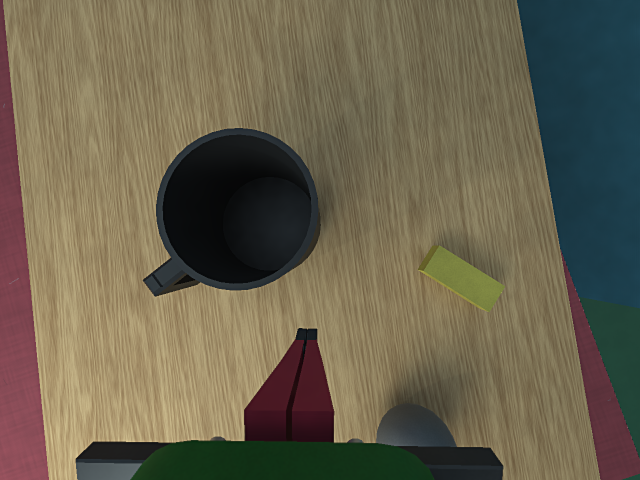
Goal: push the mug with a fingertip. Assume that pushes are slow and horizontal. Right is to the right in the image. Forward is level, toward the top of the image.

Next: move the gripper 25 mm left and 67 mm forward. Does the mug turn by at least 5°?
Yes.

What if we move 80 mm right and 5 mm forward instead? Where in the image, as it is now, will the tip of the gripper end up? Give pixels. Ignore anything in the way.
[452, 337]
